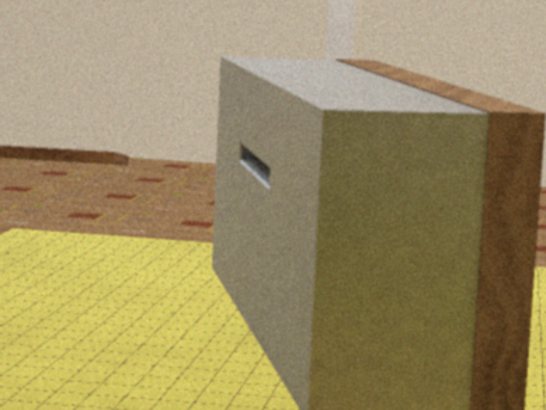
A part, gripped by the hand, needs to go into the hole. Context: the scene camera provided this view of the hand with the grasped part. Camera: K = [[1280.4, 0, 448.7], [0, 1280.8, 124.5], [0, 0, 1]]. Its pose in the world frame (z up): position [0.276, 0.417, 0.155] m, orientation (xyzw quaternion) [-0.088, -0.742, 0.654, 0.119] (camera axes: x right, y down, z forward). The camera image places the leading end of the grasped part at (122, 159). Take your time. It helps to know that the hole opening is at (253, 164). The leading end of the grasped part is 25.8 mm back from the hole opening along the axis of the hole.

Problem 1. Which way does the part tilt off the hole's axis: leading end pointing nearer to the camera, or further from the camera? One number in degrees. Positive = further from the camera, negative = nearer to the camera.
-9
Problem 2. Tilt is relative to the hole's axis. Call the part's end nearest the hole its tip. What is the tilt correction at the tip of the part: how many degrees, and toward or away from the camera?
9° away from the camera
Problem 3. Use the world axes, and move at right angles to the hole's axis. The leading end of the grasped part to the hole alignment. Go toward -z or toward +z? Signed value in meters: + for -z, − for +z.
0.0001
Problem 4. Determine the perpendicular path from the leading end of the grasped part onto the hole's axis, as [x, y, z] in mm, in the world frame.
[-0.1, 4.3, -0.1]
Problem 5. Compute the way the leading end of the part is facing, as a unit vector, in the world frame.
[-0.99, 0.13, -0.02]
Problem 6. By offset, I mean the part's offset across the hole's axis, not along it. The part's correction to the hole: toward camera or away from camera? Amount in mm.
Toward camera, 4.3 mm.
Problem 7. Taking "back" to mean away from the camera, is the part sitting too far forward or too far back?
too far back
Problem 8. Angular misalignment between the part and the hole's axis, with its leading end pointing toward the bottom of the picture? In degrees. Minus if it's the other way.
3
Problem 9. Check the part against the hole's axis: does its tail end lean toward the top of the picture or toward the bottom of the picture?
up
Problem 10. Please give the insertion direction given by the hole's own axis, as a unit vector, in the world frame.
[-1.00, -0.03, 0.00]
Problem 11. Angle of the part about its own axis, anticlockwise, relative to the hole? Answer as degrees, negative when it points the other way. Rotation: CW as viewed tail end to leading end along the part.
10
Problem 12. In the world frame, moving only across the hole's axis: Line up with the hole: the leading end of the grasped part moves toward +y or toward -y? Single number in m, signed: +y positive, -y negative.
0.0043
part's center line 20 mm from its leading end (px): (19, 153)
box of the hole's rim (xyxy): [239, 143, 269, 187]
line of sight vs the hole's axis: 80°
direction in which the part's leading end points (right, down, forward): [0.98, 0.06, 0.17]
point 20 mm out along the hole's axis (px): (153, 163)
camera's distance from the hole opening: 26.5 cm
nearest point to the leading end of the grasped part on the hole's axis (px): (124, 162)
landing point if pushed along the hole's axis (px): (250, 160)
